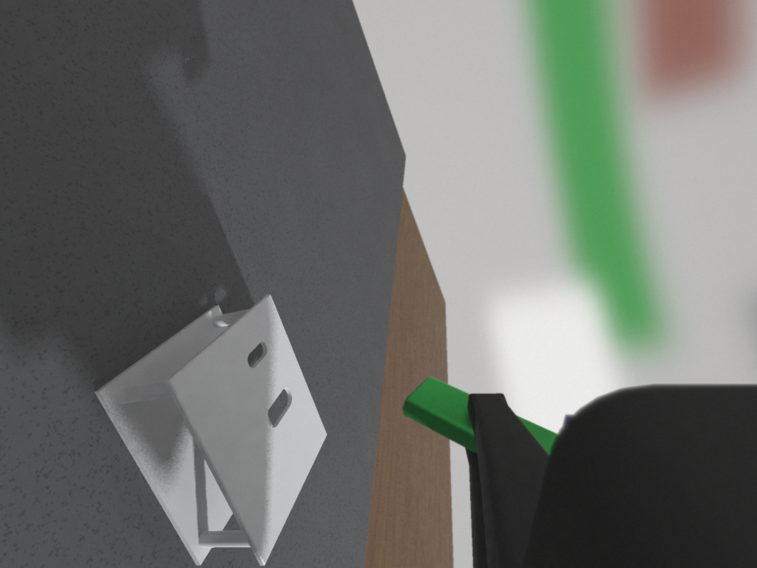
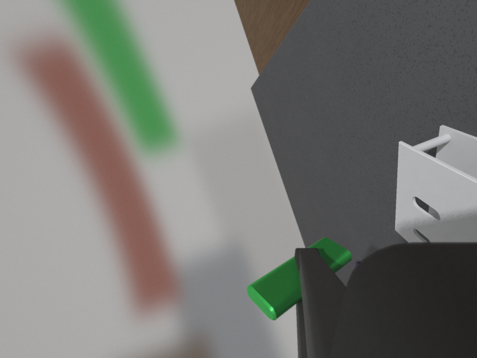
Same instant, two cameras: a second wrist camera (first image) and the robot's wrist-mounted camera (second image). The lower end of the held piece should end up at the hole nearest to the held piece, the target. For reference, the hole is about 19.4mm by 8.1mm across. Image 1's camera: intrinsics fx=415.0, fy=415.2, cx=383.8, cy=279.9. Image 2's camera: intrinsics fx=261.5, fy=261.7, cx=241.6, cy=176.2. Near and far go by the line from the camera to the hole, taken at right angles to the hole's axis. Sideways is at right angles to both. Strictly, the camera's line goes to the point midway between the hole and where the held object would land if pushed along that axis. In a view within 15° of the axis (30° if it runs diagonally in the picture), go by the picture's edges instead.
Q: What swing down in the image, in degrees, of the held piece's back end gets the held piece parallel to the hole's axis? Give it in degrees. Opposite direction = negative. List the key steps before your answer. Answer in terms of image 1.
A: Tip at (416, 394)
10 mm back along its center line: (441, 406)
If it were straight, that would be at (444, 391)
The difference has a component of 15.1 px down in the image
At about 3.1 px/mm, that's 15.1 / 3.1 = 4.9 mm
Its back end leans asin(4.9 / 10) = 29° that way, so its tip points up in the image
=> -29
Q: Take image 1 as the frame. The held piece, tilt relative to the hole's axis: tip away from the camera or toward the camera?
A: Away
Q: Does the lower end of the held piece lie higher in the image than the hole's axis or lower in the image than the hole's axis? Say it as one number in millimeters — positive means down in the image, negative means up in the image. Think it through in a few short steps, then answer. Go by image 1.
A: Tip at (416, 394), hole at (280, 406)
Gap along the axis ≈ 56.1 mm
Pushed straight in, it lands at (277, 410)
Its miss has a component of 3.7 px down in the image
Scale that way ≈ 2.67 px/mm
Offset = 3.7 / 2.67 = 1.4 mm
=> 1.4
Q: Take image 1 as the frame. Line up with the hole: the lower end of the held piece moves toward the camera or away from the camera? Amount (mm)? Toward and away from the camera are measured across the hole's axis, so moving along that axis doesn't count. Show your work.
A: Image 1: tip at (416, 394), hole at (280, 406)
Image 2: tip at (337, 248), hole at (425, 208)
Let g be the gap along the axis, d the offset away from image 1's camera, and s the offset downward in image 1
s ≈ 1.4 mm
In image 1 it looks 45.8 mm out along the axis: 0.84 g + 0.54 d = 45.8
In image 2 it looks 2.2 mm across the axis (down is positive): -1.0 d - 0.05 s = 2.2
Solving: g = 56.0 mm, d = -2.3 mm
=> Away, 2.3 mm
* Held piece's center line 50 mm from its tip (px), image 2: (270, 295)
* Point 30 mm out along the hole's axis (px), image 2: (377, 227)
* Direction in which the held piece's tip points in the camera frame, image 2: [0.79, -0.27, 0.55]
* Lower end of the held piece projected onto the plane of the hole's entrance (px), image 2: (429, 211)
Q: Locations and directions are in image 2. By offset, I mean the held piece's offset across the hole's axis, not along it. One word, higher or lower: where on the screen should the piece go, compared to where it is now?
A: higher
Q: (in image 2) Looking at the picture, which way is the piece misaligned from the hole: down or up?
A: Down
